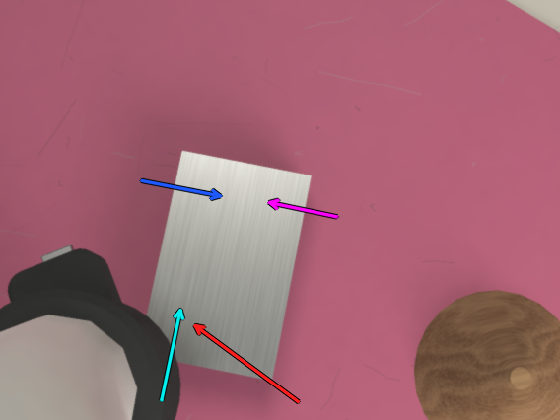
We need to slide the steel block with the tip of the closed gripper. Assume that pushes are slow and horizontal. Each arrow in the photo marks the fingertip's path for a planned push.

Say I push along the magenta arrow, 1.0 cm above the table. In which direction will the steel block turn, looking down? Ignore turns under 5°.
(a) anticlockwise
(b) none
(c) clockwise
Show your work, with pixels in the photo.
The push goes from [336, 216] to [269, 202].
In the photo, it goes mostly left.
The center of mass is at [227, 266].
The push's line passes above the center of mass.
Pushing left, above the center of mass, turns it counterclockwise.
Answer: a
